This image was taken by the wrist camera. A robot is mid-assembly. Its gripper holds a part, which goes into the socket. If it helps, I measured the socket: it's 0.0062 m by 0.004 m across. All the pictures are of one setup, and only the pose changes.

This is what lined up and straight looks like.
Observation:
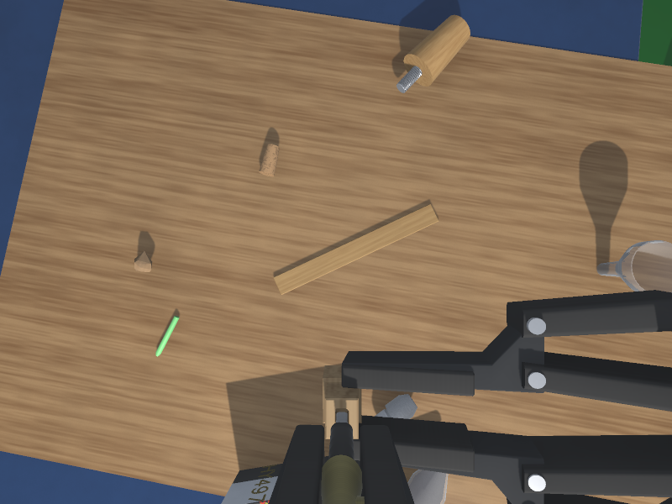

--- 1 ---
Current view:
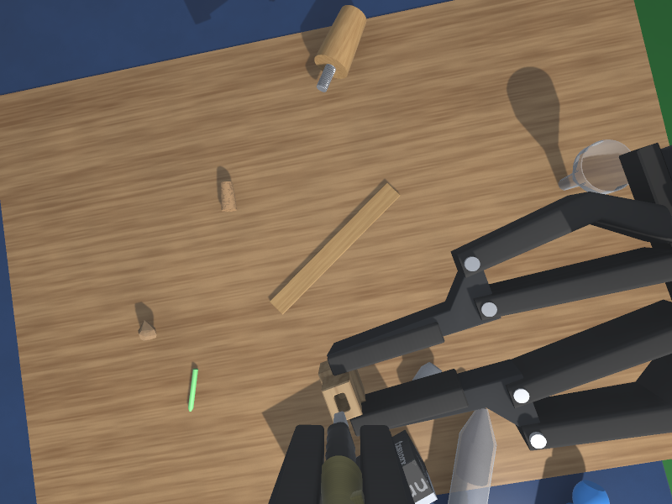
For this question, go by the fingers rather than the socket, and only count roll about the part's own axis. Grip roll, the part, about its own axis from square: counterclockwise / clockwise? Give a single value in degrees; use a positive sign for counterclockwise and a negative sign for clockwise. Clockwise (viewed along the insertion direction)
18

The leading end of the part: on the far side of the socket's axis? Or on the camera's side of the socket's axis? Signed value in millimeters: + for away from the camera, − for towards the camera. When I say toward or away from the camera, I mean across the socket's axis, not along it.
-0.3

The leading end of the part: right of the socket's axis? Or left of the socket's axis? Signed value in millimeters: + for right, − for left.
-0.1
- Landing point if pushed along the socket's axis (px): [341, 402]
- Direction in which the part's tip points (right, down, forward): [0.01, -0.02, 1.00]

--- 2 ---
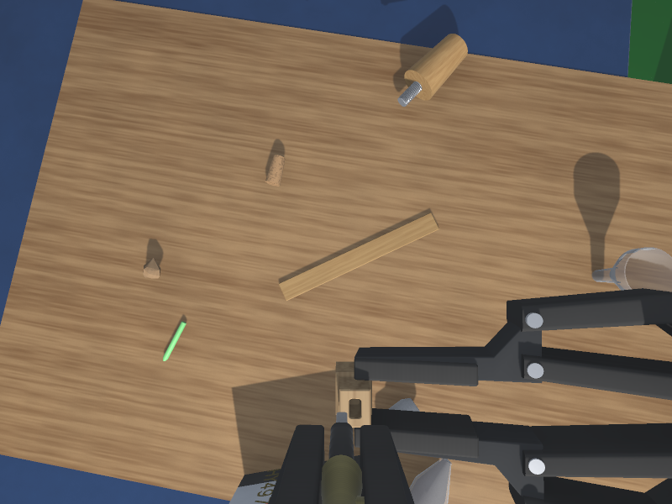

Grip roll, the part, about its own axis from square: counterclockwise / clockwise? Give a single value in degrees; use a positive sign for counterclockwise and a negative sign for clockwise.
0

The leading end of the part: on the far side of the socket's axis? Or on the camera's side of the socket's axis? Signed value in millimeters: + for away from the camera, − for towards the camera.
-0.4

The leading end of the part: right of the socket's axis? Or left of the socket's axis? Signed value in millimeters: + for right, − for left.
-4.2
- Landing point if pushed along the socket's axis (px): [341, 408]
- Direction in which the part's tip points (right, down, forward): [0.02, -0.01, 1.00]

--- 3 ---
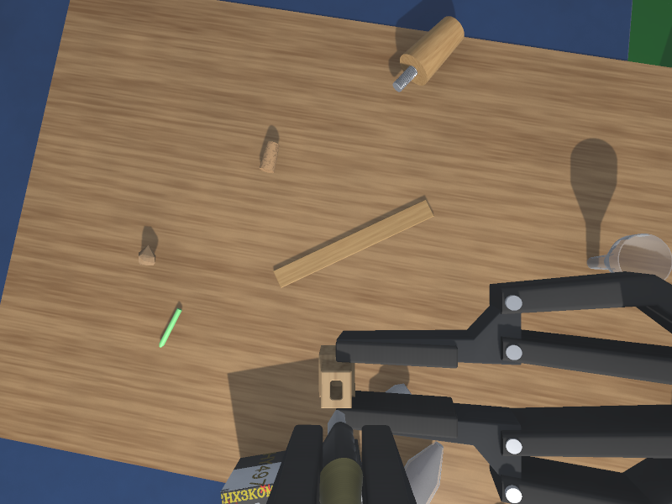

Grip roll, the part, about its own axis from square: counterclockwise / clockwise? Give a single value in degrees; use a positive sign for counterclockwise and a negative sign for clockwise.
-31

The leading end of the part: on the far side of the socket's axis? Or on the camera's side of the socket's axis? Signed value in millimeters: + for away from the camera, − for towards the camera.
4.4

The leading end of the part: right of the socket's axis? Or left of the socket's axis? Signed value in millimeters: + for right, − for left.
0.4
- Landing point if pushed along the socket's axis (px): [336, 403]
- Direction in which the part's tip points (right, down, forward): [-0.03, -0.04, 1.00]

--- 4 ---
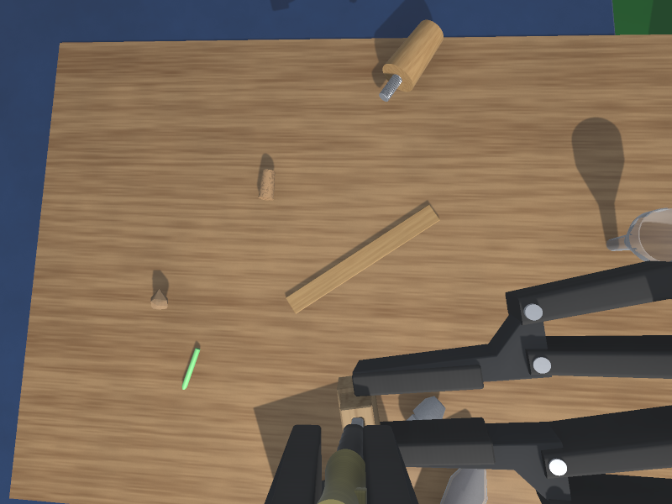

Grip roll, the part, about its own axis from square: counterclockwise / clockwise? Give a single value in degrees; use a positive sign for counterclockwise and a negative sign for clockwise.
0

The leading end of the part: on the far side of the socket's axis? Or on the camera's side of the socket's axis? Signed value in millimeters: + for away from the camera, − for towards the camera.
-2.1

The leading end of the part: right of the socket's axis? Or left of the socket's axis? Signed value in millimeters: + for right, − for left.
-0.3
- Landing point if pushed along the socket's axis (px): [357, 420]
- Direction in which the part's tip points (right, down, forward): [0.15, 0.08, 0.99]

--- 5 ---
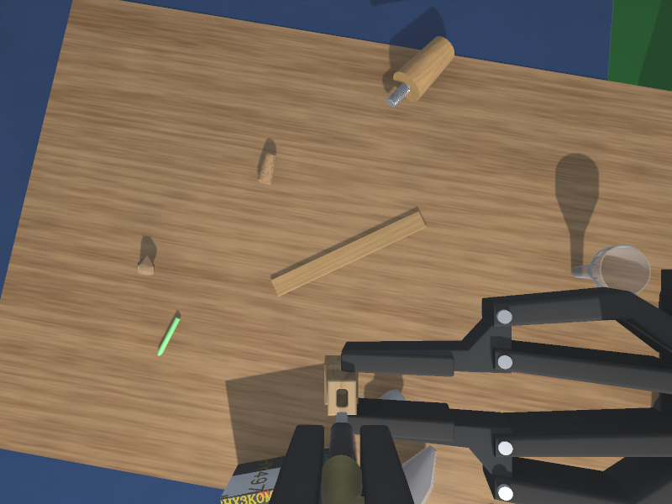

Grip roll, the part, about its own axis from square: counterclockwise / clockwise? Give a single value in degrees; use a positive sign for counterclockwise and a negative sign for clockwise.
0

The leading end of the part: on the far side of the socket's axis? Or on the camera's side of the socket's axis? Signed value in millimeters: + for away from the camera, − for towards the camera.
-1.1

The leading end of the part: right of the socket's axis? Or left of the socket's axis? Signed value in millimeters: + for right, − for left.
-0.4
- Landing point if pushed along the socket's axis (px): [340, 394]
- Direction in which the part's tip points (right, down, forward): [0.02, -0.01, 1.00]

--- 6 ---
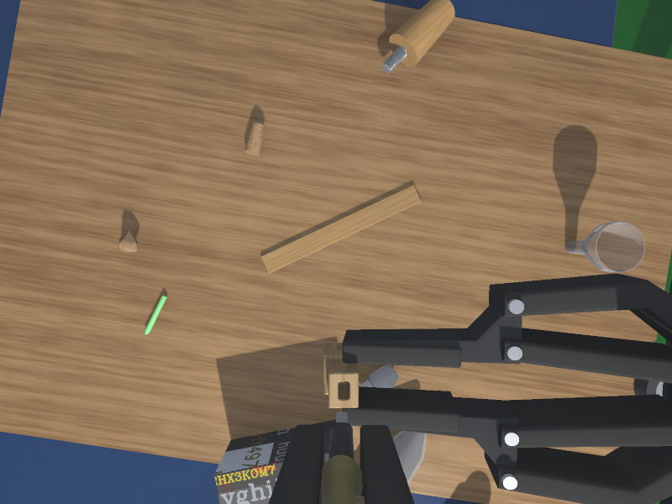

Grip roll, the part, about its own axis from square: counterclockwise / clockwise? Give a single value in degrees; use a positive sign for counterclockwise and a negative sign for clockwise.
0

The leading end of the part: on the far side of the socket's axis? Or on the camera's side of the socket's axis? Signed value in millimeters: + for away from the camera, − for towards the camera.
2.3

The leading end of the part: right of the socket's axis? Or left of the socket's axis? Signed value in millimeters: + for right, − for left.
-1.8
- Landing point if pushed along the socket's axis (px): [339, 398]
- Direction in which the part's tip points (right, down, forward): [0.02, -0.01, 1.00]

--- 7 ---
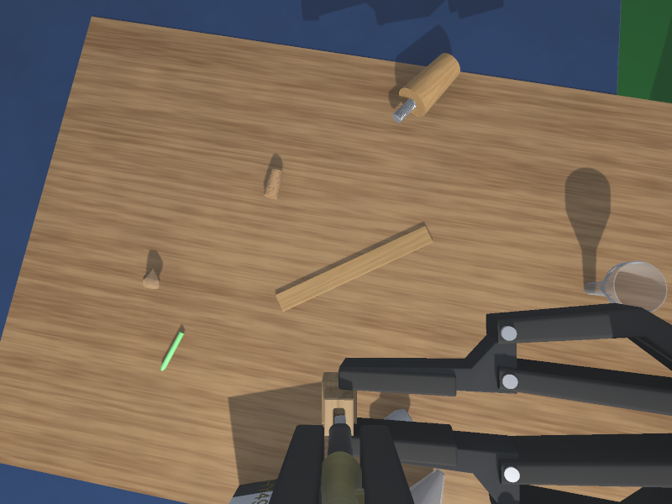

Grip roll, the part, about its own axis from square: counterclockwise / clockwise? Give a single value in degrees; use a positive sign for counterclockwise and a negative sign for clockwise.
4

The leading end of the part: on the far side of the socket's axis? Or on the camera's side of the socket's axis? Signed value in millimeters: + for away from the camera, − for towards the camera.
-3.7

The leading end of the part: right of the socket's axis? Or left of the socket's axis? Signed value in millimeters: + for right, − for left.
0.7
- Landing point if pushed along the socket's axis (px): [341, 406]
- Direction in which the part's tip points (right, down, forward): [0.01, 0.05, 1.00]
